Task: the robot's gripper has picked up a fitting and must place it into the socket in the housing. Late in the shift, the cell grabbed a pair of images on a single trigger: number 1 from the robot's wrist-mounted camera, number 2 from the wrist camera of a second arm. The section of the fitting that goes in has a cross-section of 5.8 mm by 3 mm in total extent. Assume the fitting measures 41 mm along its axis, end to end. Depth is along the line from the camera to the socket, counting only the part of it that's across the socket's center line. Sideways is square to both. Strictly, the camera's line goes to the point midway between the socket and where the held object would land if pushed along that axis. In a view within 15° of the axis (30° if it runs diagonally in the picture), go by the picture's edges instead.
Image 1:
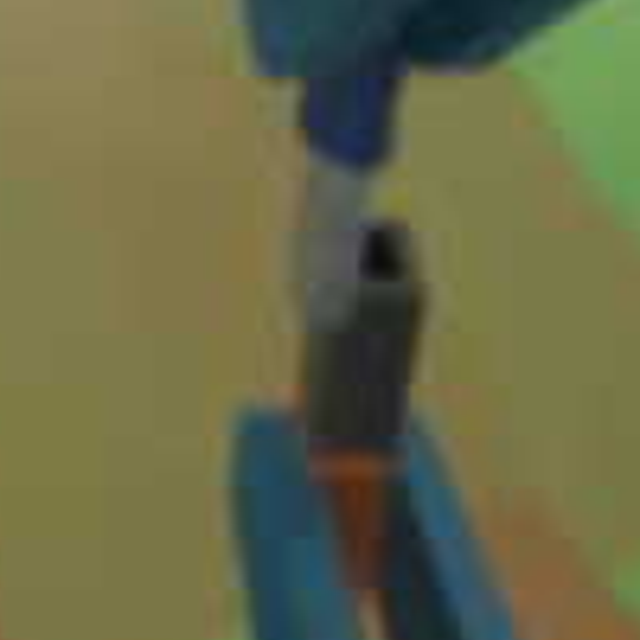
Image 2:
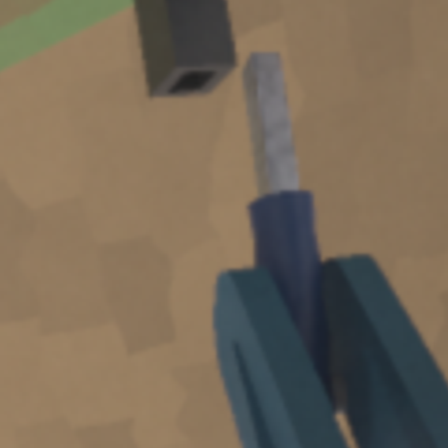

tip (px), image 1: (314, 301)
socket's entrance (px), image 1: (373, 254)
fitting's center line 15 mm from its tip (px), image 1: (347, 110)
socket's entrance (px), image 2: (192, 81)
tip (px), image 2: (260, 61)
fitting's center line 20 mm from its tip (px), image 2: (288, 274)
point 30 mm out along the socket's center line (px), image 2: (232, 395)
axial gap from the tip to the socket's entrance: 0 mm
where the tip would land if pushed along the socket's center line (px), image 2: (260, 59)
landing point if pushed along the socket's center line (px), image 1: (314, 304)
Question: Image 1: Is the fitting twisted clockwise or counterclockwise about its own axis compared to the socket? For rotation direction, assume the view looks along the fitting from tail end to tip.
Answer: counterclockwise
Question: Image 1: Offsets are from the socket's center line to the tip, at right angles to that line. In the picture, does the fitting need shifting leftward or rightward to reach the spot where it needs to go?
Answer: It needs shifting rightward.
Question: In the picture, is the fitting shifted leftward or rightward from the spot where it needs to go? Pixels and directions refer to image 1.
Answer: It's shifted leftward.
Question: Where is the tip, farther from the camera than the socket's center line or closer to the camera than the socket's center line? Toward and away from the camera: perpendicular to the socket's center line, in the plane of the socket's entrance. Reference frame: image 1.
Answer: closer
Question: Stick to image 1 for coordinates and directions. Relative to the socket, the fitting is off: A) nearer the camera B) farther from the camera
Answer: A
